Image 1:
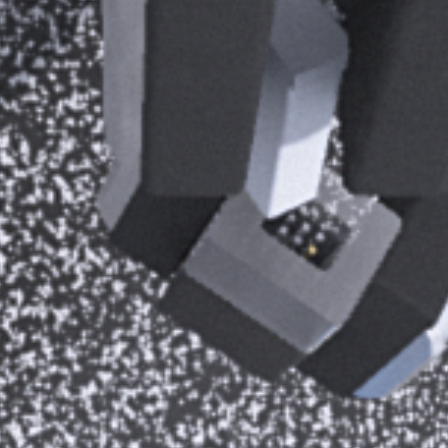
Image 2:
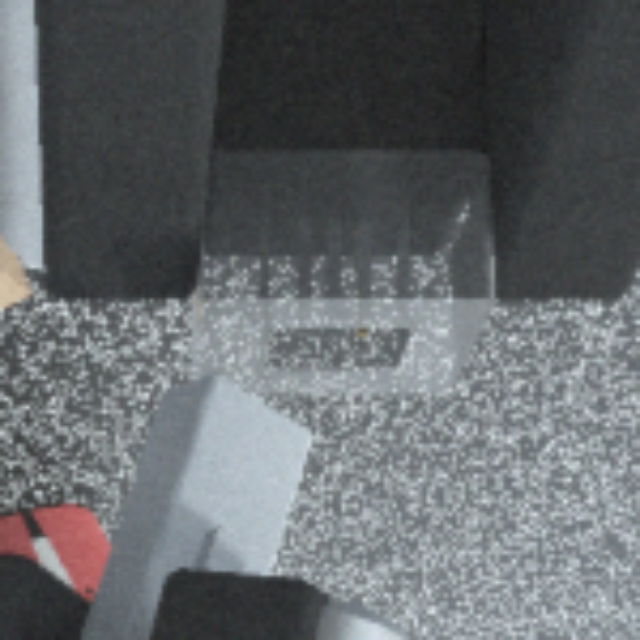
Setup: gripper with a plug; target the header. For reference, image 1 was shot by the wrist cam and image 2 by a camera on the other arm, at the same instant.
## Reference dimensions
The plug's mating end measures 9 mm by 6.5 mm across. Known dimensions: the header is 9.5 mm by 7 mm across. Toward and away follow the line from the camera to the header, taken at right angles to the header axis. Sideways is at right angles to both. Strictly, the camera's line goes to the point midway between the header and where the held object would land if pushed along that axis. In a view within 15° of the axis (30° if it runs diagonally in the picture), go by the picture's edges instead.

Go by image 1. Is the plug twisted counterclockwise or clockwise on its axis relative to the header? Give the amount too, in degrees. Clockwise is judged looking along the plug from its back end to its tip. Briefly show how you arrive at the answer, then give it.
Across its tip, its midline runs from (245, 191) to (295, 169)
Matched to the header, that would run from (257, 201) to (284, 159)
So it's rolled about 32° clockwise
=> Clockwise, 32°
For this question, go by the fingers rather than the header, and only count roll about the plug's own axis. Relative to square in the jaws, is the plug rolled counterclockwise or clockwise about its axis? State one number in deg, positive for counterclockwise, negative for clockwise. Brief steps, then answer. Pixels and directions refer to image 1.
Across its tip, its midline runs from (245, 191) to (295, 169)
Square in the fingers, that would run from (241, 180) to (300, 180)
So it's rolled about 29° counterclockwise
=> 29
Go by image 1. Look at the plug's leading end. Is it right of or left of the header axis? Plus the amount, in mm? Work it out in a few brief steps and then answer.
Tip at (270, 180), header at (306, 228)
Gap along the axis ≈ 4.3 mm
Pushed straight in, it lands at (258, 197)
Its miss has a component of 57.3 px left
Scale that way ≈ 8.77 px/mm
Offset = 57.3 / 8.77 = 6.5 mm
=> Left, 6.5 mm
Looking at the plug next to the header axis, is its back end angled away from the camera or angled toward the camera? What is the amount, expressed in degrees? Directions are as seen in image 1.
Away, 3°
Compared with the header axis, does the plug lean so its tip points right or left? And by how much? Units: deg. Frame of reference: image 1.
Right, 18°
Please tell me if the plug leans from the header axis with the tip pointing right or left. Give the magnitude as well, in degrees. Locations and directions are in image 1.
Right, 18°
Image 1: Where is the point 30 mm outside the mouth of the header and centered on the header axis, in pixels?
(423, 96)
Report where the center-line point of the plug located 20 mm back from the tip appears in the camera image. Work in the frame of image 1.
(293, 45)
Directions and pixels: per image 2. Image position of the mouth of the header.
(335, 349)
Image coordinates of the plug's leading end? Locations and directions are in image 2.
(238, 411)
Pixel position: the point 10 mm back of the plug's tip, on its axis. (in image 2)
(195, 543)
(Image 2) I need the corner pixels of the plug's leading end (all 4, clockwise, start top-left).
(159, 391), (214, 367), (317, 432), (260, 453)
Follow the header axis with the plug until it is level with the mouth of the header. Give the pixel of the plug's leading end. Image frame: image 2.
(237, 350)
